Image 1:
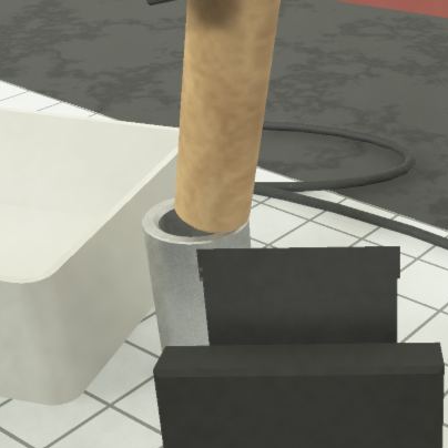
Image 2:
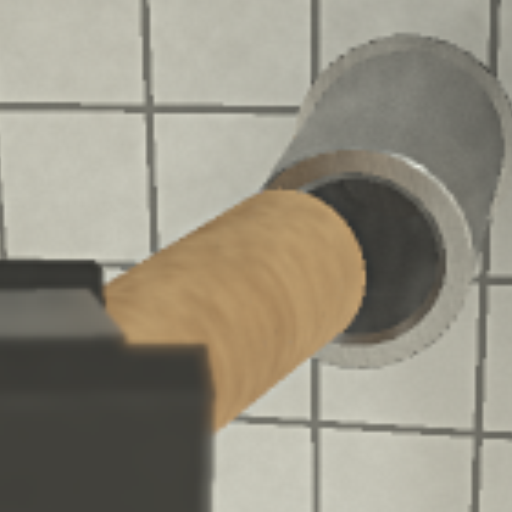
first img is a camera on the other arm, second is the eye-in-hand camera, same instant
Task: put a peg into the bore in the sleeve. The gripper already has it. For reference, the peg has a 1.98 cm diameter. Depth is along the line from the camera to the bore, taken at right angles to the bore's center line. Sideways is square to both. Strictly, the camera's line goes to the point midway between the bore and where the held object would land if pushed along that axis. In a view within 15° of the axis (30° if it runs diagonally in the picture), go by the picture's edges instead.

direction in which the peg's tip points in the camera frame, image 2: [0.51, -0.37, 0.77]
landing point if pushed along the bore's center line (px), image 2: (299, 256)
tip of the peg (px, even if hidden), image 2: (295, 264)
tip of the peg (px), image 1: (211, 214)

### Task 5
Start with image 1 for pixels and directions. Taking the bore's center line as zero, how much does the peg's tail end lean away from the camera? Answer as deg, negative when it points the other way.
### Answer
-11

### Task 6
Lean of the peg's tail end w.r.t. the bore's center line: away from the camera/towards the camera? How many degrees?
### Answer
towards, 11°
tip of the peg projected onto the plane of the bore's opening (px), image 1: (213, 224)
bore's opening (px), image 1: (195, 217)

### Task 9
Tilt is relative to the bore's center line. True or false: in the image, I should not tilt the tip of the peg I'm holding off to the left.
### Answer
True

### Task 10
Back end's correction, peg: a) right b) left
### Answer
b

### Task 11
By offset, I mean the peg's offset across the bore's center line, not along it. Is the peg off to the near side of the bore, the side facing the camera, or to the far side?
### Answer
near

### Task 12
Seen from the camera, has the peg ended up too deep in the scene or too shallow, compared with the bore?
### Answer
Too shallow
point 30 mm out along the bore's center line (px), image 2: (312, 352)
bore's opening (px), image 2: (353, 261)

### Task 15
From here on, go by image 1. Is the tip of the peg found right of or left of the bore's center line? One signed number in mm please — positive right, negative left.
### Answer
4

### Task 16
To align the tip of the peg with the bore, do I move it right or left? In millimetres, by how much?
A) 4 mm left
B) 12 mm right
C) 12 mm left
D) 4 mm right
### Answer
A
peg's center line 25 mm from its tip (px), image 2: (201, 330)
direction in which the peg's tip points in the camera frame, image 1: [-0.21, 0.66, 0.72]
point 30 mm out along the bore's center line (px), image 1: (183, 108)
